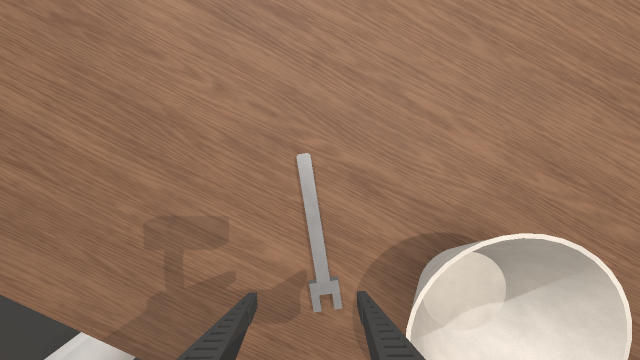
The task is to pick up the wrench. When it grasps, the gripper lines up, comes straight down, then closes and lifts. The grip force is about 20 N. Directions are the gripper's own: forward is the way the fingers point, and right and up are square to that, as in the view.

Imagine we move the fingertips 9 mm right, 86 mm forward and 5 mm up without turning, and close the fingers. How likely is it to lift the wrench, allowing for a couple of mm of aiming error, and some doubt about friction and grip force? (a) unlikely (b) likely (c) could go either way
c
